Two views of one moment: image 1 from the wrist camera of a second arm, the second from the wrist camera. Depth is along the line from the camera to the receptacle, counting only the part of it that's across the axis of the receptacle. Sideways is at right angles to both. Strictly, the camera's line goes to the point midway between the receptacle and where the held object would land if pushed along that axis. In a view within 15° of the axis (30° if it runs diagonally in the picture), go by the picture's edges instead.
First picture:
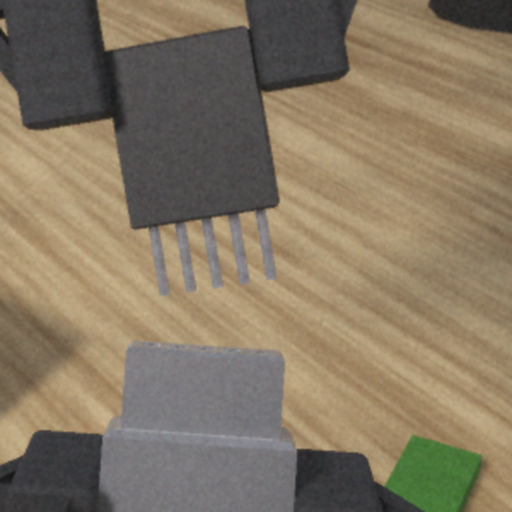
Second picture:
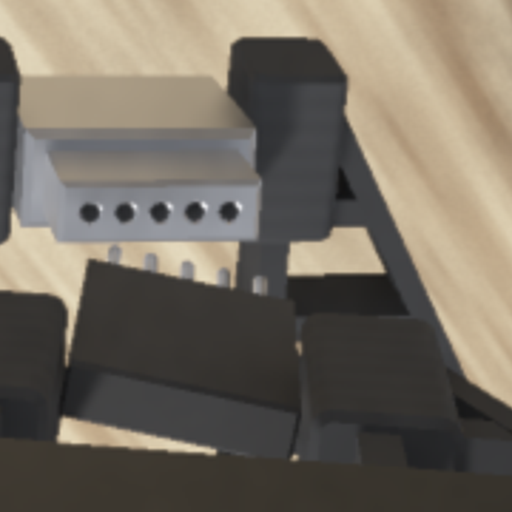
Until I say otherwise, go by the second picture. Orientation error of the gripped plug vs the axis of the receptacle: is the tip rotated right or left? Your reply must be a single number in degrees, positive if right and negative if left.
11.5
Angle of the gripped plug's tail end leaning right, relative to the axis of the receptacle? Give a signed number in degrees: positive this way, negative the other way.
-11.5
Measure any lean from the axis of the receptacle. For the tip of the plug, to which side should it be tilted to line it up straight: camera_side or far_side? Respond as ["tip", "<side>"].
["tip", "camera_side"]
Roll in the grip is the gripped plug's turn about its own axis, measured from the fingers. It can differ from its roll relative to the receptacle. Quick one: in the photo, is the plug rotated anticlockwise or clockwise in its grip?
It's rotated clockwise in its grip.
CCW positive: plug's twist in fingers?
-8.3°
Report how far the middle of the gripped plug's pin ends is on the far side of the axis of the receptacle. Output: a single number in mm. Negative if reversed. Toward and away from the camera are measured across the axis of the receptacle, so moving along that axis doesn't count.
1.9
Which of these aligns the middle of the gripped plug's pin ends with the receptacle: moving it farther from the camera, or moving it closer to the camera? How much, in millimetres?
closer, 1.9 mm
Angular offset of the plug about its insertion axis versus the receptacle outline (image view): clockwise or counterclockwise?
clockwise
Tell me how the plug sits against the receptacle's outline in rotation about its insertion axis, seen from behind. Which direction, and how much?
Clockwise, 8.3 degrees
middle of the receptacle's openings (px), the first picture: [205, 348]
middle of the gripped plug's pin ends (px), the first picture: [217, 287]
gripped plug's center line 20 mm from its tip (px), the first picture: [182, 74]
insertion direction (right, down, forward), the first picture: [-0.07, 1.00, -0.01]
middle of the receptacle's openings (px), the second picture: [160, 212]
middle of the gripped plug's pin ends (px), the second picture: [187, 267]
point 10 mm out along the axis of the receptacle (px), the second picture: [190, 262]
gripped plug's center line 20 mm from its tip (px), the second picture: [180, 389]
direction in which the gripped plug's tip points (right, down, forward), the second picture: [0.06, -0.12, 0.99]
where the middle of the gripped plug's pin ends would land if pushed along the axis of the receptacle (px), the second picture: [169, 237]
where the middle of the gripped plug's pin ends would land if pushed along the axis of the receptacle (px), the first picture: [213, 352]
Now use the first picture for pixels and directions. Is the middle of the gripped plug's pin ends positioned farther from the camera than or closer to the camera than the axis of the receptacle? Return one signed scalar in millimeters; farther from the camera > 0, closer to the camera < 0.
-1.8
